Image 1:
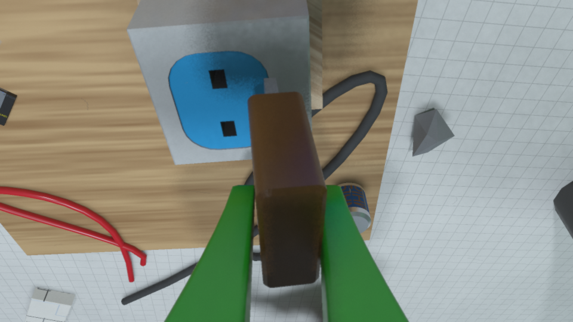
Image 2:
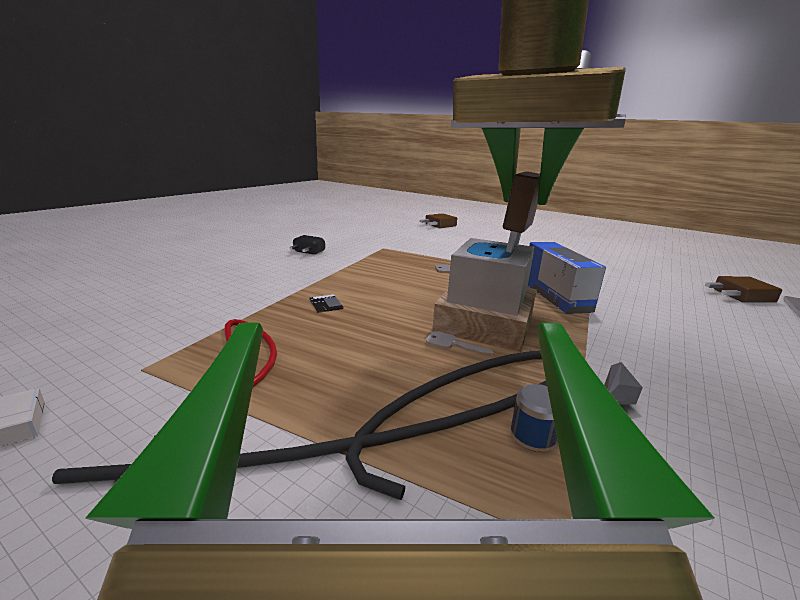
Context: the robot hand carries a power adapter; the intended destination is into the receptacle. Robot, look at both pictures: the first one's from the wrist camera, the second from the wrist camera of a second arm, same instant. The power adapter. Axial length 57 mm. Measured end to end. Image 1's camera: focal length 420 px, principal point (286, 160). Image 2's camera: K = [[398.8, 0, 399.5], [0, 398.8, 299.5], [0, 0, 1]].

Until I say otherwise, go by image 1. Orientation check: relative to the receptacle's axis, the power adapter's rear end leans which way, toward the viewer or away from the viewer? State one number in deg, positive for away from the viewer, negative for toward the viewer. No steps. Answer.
-2
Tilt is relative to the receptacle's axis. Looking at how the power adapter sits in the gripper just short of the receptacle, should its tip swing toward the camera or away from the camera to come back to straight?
Its tip should swing 2° toward the camera.
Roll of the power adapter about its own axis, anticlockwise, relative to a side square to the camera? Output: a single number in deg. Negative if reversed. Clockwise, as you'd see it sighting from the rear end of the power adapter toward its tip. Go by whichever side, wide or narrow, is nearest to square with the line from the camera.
-6
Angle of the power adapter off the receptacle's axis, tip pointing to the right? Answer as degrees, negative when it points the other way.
-5
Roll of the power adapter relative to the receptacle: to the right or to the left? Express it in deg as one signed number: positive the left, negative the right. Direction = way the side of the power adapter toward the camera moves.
-4
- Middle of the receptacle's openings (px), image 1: (223, 105)
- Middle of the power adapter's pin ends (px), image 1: (270, 111)
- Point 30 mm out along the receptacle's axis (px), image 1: (217, 164)
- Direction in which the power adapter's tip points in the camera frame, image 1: [-0.12, -0.68, 0.72]
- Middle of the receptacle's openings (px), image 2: (490, 249)
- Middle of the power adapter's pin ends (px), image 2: (512, 248)
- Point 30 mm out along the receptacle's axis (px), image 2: (495, 212)
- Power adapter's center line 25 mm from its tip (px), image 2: (520, 217)
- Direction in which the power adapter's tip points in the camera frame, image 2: [-0.13, 0.90, 0.41]
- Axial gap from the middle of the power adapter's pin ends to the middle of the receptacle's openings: 3.8 mm
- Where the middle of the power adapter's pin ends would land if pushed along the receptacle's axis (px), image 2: (511, 253)
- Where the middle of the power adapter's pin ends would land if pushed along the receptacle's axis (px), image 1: (270, 105)
